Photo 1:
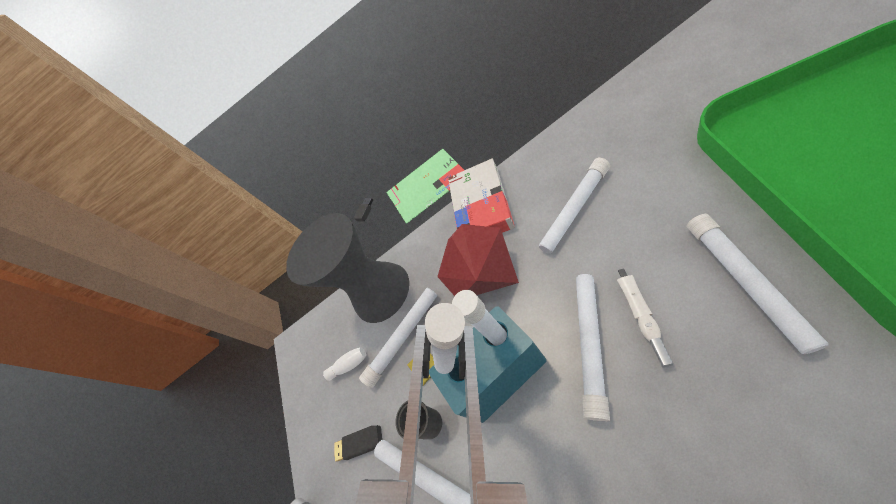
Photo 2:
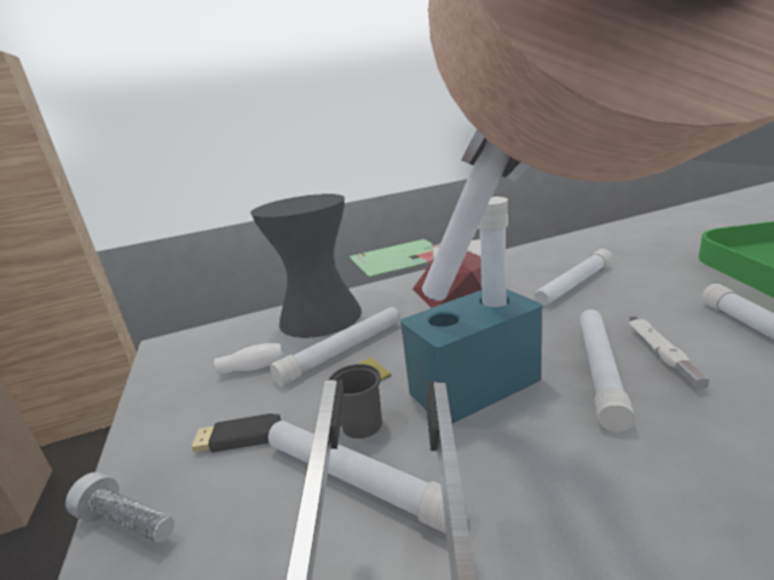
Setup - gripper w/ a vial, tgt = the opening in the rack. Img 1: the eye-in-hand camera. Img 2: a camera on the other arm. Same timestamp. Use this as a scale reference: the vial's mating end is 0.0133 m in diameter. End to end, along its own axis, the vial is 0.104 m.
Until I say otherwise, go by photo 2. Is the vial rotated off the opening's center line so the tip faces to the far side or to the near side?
Far side

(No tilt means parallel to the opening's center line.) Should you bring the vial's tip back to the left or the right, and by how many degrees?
The right, 24°

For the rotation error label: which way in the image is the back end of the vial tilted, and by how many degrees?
Right, 24°
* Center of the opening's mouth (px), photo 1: [458, 368]
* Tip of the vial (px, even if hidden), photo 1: [444, 363]
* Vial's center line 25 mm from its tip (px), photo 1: [444, 357]
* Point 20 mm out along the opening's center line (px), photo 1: [446, 361]
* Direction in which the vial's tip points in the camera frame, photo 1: [0.00, 0.46, 0.89]
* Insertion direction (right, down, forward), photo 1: [0.42, 0.50, 0.76]
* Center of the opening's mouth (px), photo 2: [443, 318]
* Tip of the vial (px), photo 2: [433, 293]
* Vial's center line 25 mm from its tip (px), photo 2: [450, 254]
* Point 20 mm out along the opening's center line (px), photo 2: [440, 285]
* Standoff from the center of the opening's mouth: 15.3 mm
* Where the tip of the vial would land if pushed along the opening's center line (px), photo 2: [435, 318]
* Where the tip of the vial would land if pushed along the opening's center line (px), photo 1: [453, 369]
